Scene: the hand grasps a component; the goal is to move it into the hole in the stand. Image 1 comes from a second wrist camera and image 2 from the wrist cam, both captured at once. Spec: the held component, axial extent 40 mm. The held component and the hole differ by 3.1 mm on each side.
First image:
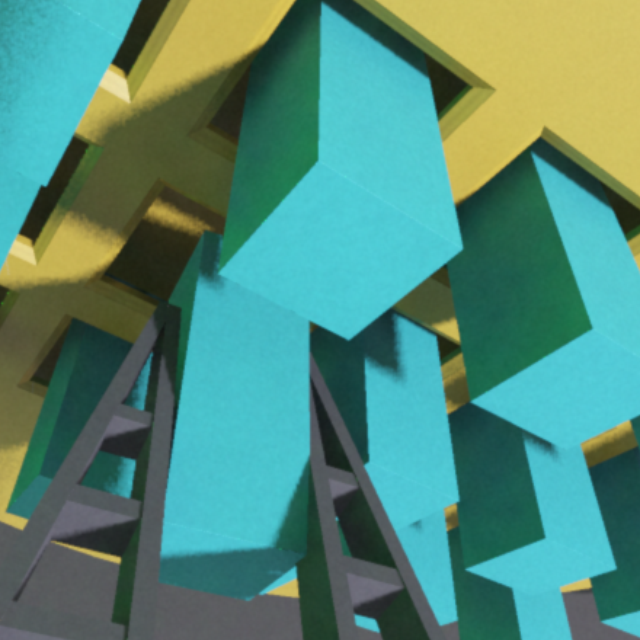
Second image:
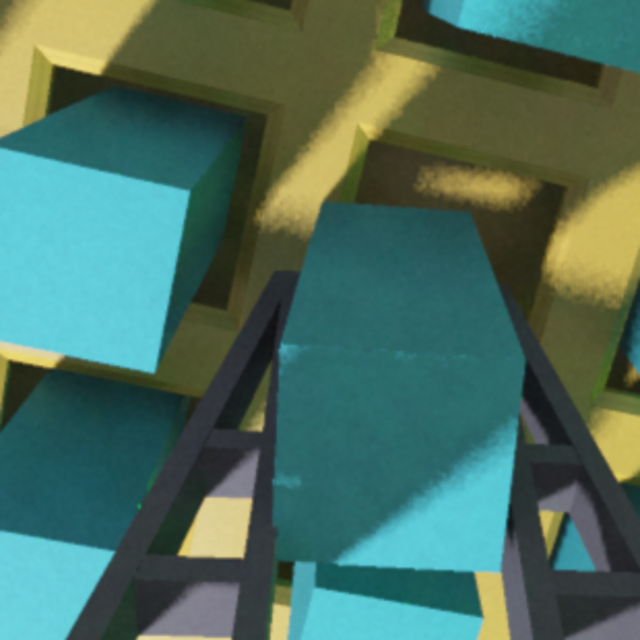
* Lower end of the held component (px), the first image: (236, 283)
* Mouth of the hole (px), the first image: (195, 275)
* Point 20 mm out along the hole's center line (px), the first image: (173, 390)
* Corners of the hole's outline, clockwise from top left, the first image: (163, 191), (300, 265), (221, 343), (97, 285)
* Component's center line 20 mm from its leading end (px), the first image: (225, 400)
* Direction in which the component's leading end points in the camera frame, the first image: [0.06, -0.74, 0.67]
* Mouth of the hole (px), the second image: (445, 263)
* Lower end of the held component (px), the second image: (390, 277)
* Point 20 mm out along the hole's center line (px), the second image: (466, 331)
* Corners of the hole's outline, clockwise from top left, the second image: (369, 141), (571, 189), (515, 376), (322, 335)
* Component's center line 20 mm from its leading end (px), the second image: (392, 347)
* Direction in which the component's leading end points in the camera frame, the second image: [-0.03, -0.26, 0.96]
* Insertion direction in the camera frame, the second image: [-0.06, -0.27, 0.96]
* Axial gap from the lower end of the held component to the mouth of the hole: 0.4 mm
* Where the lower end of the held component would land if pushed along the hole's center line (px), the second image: (390, 276)
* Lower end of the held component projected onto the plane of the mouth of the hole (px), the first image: (236, 281)
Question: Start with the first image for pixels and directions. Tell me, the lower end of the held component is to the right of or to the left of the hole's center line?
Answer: Right
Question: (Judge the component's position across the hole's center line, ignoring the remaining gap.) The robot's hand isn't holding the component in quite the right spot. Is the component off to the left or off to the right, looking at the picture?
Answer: It's off to the right.
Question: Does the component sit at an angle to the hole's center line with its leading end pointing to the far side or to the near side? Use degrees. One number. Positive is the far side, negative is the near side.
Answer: -1
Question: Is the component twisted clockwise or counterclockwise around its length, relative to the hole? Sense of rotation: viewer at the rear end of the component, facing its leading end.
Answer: Counterclockwise
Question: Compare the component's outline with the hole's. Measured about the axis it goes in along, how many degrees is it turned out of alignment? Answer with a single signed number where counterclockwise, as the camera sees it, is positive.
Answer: +9 degrees
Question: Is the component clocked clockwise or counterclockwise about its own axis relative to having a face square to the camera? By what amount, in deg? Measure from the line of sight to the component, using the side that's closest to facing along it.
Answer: 19° clockwise
